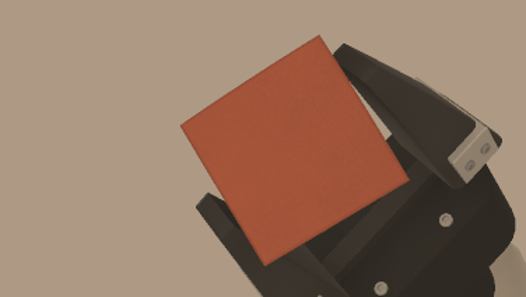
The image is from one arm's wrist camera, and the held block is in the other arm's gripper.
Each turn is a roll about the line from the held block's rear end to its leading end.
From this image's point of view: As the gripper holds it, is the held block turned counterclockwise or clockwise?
Clockwise
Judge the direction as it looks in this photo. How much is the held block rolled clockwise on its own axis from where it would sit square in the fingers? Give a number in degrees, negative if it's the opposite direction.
16
